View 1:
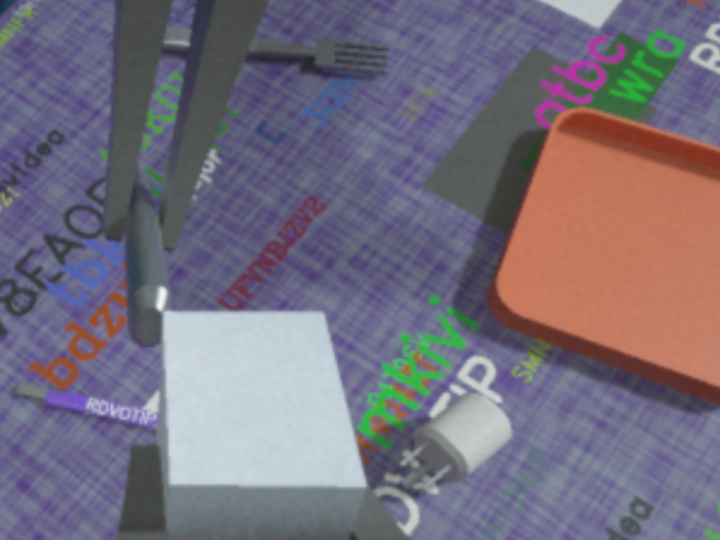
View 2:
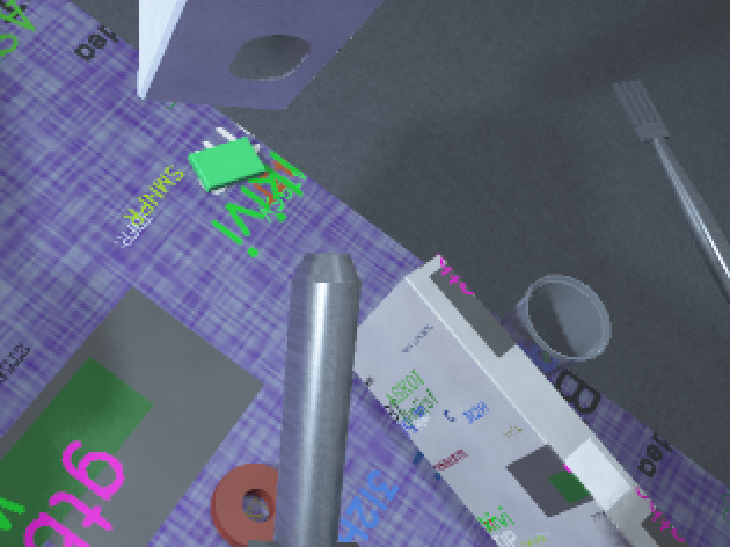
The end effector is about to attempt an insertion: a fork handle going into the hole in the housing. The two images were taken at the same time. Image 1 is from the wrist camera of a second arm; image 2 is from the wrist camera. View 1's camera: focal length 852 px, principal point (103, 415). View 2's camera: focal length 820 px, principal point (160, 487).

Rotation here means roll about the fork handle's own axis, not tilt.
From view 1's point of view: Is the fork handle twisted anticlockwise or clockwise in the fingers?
Anticlockwise

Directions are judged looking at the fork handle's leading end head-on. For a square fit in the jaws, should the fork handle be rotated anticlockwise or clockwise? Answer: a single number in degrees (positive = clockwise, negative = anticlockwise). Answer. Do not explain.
9.3

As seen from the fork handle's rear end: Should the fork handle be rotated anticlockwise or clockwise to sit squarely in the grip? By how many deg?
Anticlockwise, 9.3°
